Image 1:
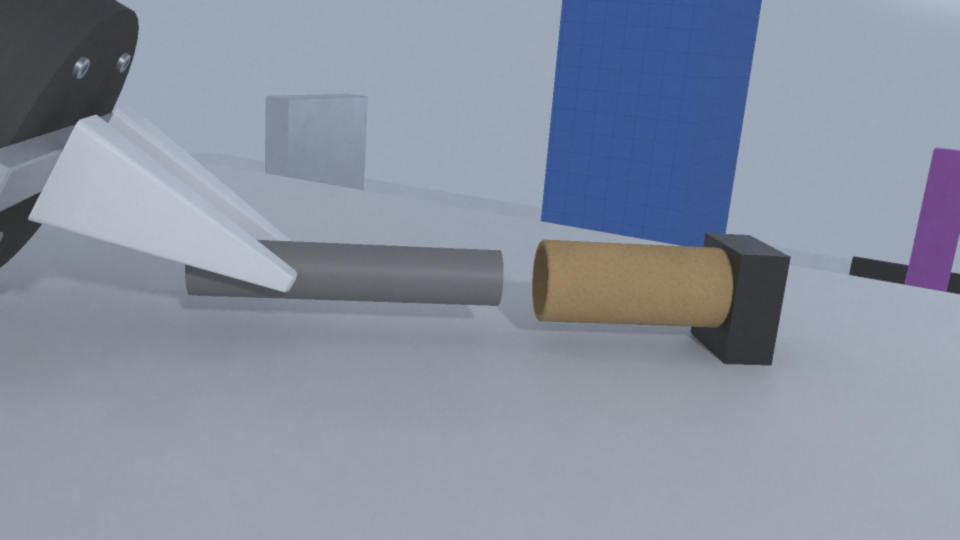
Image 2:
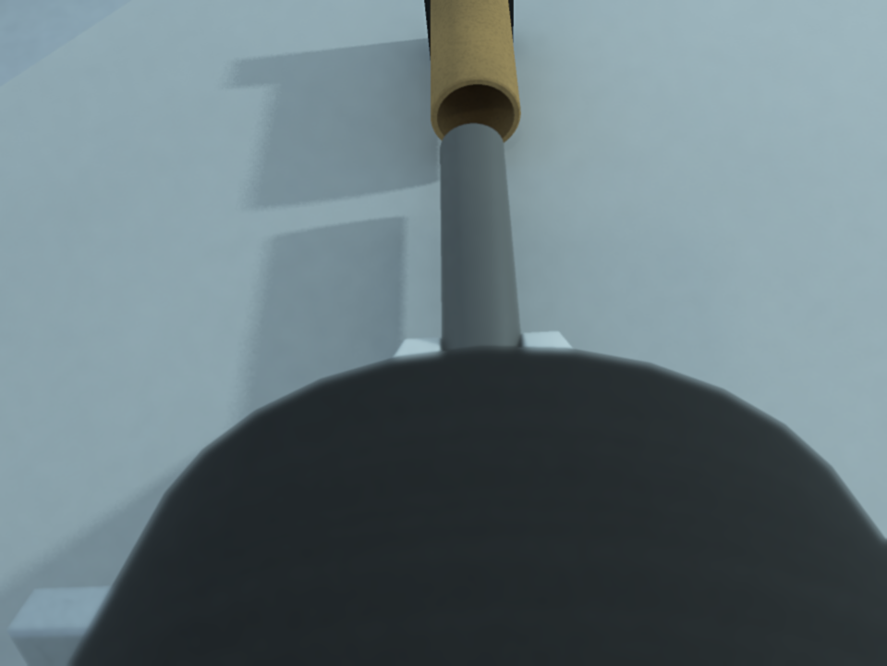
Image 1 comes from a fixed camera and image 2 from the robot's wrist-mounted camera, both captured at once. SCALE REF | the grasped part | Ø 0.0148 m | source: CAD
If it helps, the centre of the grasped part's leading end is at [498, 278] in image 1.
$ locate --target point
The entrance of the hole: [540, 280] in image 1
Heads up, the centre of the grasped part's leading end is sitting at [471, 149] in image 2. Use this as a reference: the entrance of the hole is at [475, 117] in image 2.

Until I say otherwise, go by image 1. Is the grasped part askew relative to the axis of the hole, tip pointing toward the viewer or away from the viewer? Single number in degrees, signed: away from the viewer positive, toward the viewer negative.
0
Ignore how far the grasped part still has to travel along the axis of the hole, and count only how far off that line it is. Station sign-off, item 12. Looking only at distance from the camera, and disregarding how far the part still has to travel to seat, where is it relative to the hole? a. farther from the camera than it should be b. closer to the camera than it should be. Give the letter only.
a
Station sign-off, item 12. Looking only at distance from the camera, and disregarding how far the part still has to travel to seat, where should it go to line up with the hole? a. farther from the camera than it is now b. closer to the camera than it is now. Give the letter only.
b
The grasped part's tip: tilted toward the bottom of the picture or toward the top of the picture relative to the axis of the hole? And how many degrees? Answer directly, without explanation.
0°
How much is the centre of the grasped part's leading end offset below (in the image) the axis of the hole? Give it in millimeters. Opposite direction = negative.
-0.1
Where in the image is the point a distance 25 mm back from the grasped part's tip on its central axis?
[404, 274]
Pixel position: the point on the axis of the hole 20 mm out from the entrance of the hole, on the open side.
[465, 277]
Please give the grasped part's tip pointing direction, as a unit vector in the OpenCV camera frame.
[0.99, 0.04, 0.14]
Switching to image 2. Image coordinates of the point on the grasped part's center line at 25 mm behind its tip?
[475, 231]
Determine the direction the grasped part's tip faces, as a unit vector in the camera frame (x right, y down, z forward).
[-0.01, -0.84, 0.55]
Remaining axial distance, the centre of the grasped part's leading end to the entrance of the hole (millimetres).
10.9 mm
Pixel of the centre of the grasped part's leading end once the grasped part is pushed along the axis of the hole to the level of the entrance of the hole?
[470, 118]
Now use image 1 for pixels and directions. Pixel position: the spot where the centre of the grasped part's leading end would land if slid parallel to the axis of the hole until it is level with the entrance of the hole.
[539, 279]
